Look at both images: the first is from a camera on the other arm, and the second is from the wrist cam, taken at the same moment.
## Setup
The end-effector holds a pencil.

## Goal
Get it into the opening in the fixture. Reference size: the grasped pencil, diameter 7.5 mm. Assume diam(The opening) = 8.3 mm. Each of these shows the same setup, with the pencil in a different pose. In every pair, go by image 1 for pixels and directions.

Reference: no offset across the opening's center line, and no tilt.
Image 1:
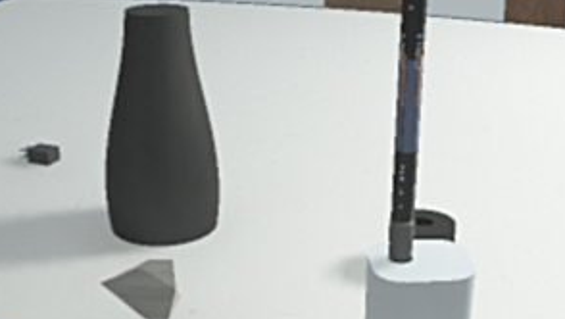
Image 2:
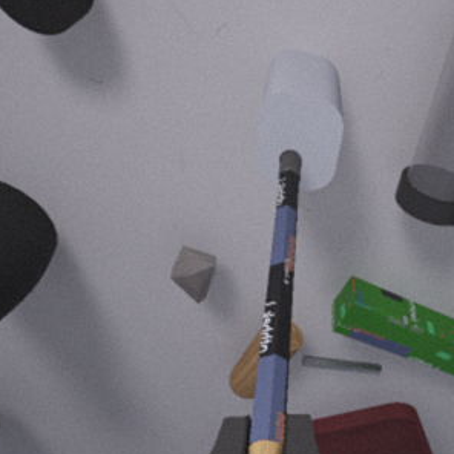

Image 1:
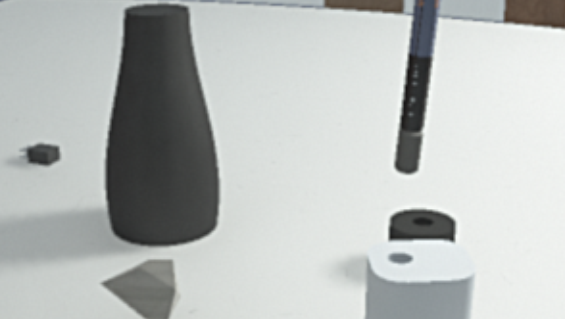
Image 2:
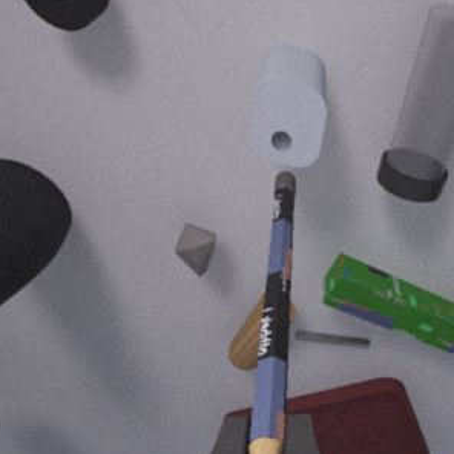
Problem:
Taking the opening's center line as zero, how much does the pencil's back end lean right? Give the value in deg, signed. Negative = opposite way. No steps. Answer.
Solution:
4
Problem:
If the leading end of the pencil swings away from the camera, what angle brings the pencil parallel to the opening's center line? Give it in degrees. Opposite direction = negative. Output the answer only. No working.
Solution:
0
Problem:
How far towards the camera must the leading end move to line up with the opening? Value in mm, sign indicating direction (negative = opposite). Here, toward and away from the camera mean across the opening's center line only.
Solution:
-3
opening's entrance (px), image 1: (400,258)
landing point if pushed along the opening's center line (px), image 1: (400,262)
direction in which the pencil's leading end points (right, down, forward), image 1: [-0.11, 0.92, 0.38]

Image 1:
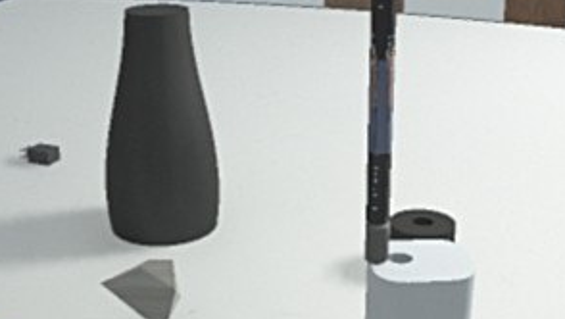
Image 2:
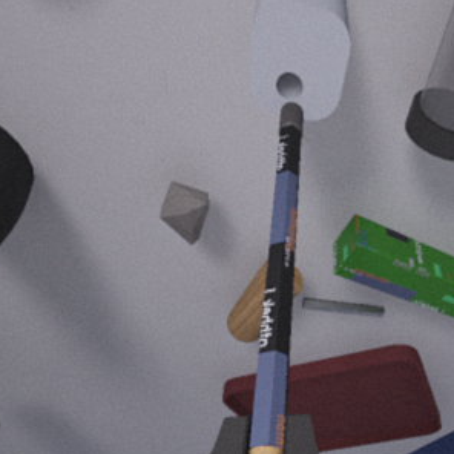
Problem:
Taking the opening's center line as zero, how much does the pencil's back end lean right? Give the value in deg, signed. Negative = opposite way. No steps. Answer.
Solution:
-1
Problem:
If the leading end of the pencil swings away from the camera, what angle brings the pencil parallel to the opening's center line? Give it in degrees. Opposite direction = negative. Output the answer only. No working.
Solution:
1
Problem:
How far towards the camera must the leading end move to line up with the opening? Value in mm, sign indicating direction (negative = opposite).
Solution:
-3
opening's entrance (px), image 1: (400,258)
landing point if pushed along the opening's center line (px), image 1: (376,261)
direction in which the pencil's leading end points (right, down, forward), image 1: [-0.03, 0.93, 0.37]

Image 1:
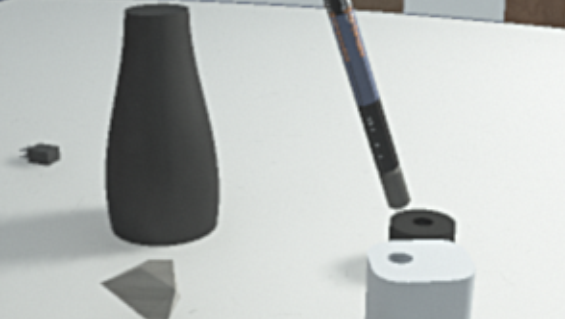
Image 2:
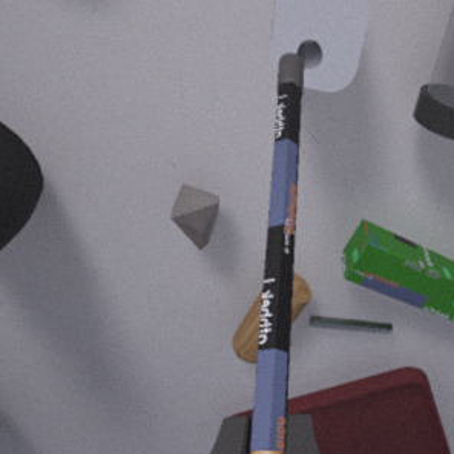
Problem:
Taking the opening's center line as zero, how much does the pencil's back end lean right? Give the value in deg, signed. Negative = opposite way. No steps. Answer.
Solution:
-18
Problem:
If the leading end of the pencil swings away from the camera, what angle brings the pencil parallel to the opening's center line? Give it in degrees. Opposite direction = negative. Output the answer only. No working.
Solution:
-3
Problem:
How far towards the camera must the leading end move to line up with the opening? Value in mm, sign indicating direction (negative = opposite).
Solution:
6
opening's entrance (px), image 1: (400,258)
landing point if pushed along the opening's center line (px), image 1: (397,249)
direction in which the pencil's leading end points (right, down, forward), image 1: [0.27, 0.87, 0.41]
